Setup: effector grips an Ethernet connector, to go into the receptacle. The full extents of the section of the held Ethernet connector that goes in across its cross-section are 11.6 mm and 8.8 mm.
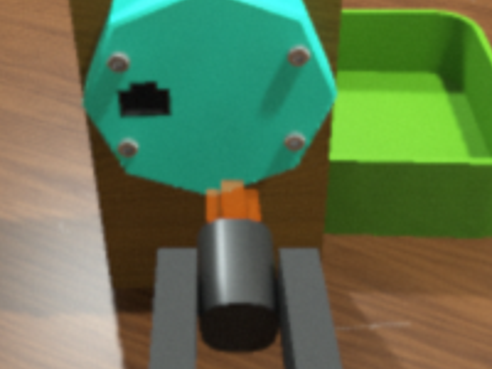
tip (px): [231, 199]
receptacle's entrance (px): [144, 102]
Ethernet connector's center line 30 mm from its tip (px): [237, 294]
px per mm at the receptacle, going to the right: 3.7
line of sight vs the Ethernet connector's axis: 38°
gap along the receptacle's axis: 33.3 mm
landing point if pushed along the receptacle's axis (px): [225, 116]

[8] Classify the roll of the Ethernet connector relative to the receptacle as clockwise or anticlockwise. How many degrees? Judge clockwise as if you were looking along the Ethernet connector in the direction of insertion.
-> clockwise, 2°

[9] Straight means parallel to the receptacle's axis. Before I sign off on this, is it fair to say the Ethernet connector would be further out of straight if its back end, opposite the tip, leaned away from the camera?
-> No

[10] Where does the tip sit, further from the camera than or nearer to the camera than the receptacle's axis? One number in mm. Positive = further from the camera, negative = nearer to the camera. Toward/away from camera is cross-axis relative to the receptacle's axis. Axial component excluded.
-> 4.6

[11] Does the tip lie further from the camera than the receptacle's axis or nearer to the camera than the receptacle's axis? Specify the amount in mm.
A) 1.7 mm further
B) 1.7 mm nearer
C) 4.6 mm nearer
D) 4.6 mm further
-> D
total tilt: 4°
